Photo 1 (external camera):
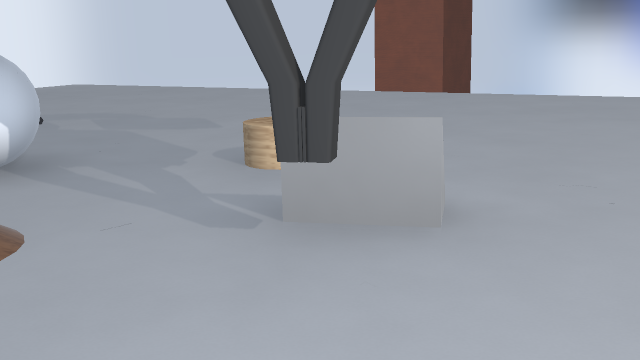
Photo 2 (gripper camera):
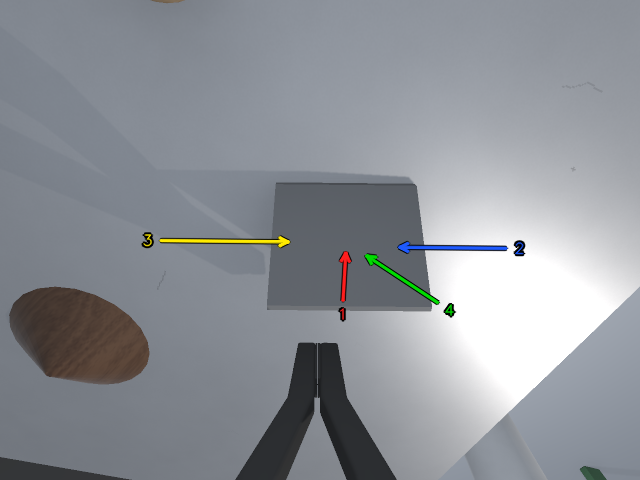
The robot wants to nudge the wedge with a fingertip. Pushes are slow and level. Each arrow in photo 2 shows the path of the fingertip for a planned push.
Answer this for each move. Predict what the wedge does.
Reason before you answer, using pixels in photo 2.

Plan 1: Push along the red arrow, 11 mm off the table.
Center of mass: [345, 246]
Path: [343, 300] to [345, 253]
Looking along the push, its line passes 1 mm right of the center of mass.
That leaves almost no lever to turn it.
Answer: It slides along with almost no turn.
